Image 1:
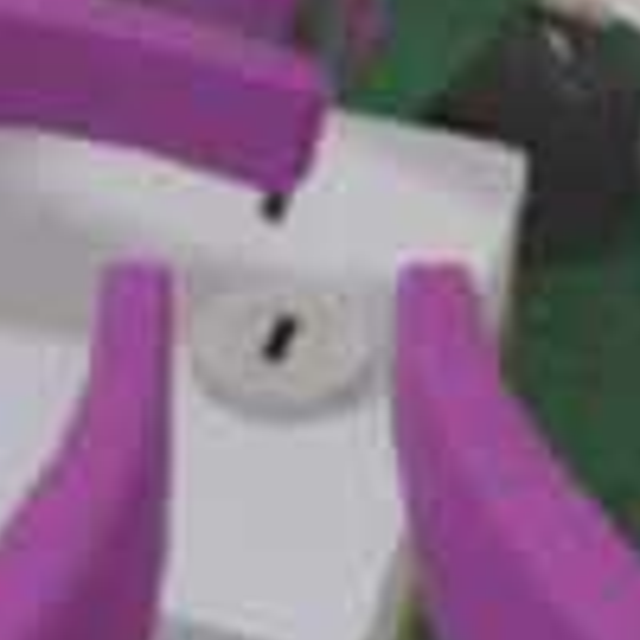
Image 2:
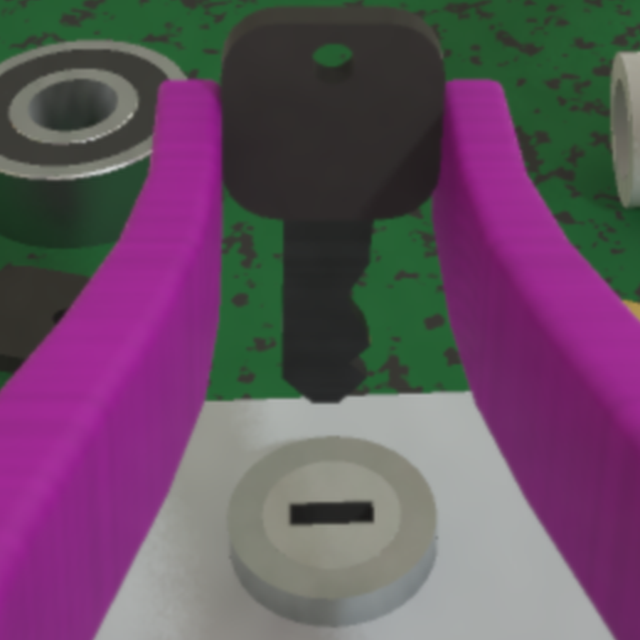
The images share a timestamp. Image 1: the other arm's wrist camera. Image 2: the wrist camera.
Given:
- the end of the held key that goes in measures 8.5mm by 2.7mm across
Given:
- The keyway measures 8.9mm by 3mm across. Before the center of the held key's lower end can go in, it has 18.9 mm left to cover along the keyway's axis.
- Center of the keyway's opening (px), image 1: (280, 338)
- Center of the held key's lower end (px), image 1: (273, 215)
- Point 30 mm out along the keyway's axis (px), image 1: (295, 142)
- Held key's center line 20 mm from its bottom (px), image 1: (303, 88)
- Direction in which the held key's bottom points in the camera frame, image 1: [-0.14, 0.72, 0.68]
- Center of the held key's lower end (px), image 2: (324, 395)
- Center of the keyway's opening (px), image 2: (331, 513)
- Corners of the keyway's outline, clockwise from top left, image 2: (289, 503), (373, 500), (374, 523), (289, 526)
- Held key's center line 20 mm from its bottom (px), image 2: (328, 219)
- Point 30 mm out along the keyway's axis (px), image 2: (317, 296)
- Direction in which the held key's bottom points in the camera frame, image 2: [0.00, 0.91, 0.41]
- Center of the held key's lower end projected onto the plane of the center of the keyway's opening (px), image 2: (333, 527)
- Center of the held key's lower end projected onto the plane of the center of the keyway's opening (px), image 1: (264, 335)
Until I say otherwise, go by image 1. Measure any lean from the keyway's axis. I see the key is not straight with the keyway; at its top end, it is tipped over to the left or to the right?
It is tipped to the right.
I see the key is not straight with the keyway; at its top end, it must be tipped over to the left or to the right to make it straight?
It must be tipped to the left.
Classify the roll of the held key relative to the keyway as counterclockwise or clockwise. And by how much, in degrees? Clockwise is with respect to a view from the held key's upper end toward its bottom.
1° counterclockwise
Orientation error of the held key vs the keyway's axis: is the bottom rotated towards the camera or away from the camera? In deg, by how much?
6° away
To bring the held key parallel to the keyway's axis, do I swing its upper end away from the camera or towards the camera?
Away
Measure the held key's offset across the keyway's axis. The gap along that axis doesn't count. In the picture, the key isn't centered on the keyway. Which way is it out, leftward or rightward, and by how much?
Leftward, 2 mm
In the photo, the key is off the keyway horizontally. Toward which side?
The left side
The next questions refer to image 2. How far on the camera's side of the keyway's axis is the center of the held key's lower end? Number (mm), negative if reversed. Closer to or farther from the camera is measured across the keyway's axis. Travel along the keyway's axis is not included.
2
